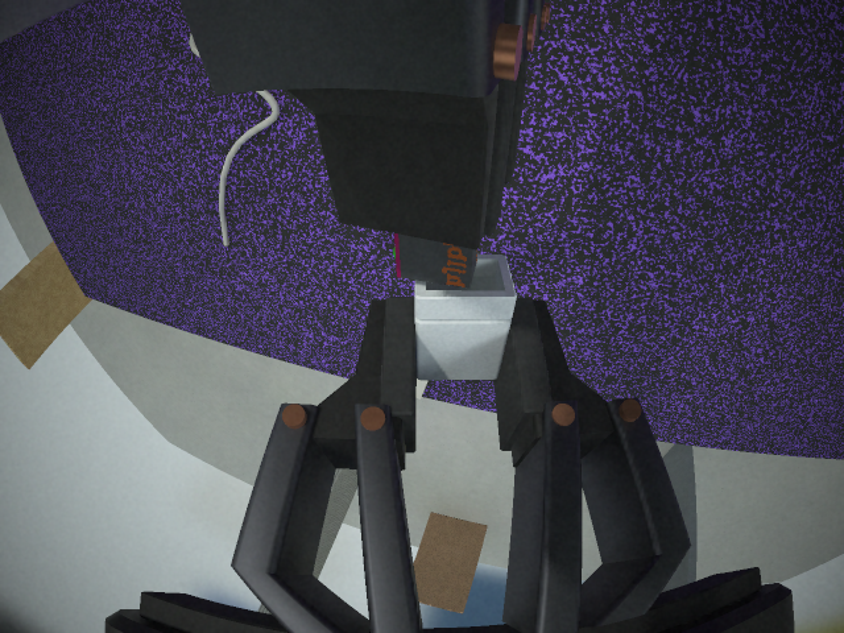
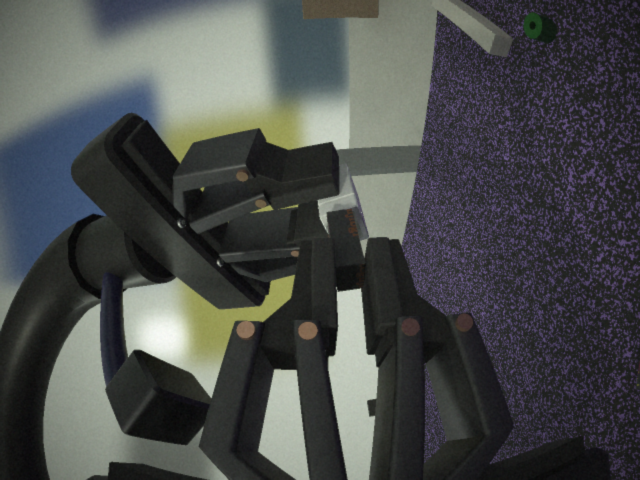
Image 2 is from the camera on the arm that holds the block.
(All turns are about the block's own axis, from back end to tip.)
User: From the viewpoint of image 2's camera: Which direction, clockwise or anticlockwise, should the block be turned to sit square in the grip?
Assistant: clockwise
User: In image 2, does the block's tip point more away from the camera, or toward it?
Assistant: away
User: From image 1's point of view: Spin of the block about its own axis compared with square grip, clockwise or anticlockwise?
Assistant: anticlockwise
